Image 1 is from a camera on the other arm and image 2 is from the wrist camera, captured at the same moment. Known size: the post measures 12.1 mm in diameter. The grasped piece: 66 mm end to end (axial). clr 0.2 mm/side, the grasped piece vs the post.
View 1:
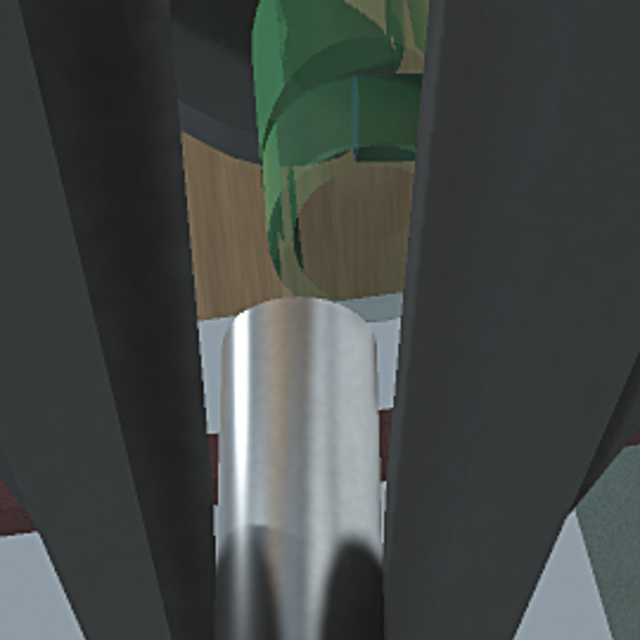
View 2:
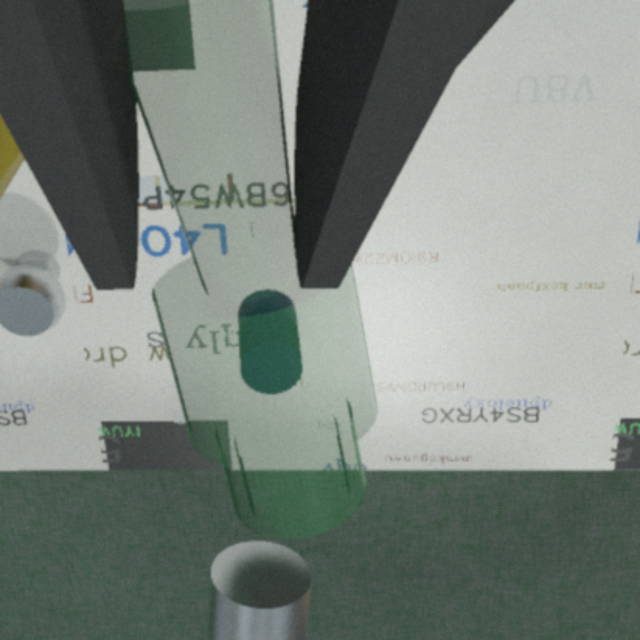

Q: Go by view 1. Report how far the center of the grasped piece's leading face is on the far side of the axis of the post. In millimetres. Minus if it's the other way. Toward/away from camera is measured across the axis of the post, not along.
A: -4
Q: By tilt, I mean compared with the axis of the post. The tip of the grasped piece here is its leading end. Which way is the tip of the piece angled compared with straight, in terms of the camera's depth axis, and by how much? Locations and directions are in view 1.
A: Toward the camera, 14°
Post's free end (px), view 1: [299, 350]
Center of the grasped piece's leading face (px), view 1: [372, 236]
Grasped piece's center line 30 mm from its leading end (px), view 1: [345, 57]
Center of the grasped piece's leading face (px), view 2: [299, 493]
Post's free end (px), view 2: [261, 573]
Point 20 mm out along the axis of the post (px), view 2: [271, 436]
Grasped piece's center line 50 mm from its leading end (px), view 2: [217, 125]
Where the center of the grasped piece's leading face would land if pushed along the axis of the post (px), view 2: [294, 544]
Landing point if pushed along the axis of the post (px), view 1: [374, 312]
